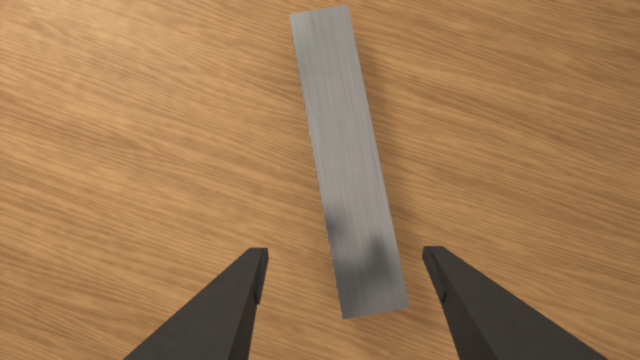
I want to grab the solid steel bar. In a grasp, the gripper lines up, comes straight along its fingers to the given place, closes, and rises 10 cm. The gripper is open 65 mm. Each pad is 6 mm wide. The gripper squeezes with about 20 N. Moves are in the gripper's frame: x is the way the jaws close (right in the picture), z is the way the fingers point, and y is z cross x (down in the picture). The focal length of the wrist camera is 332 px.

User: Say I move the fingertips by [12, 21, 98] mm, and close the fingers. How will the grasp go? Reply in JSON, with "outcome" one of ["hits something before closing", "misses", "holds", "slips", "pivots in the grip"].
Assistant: {"outcome": "pivots in the grip"}

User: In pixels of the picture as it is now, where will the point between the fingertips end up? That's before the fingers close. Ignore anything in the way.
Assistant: [352, 185]

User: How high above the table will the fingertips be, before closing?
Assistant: 7 mm
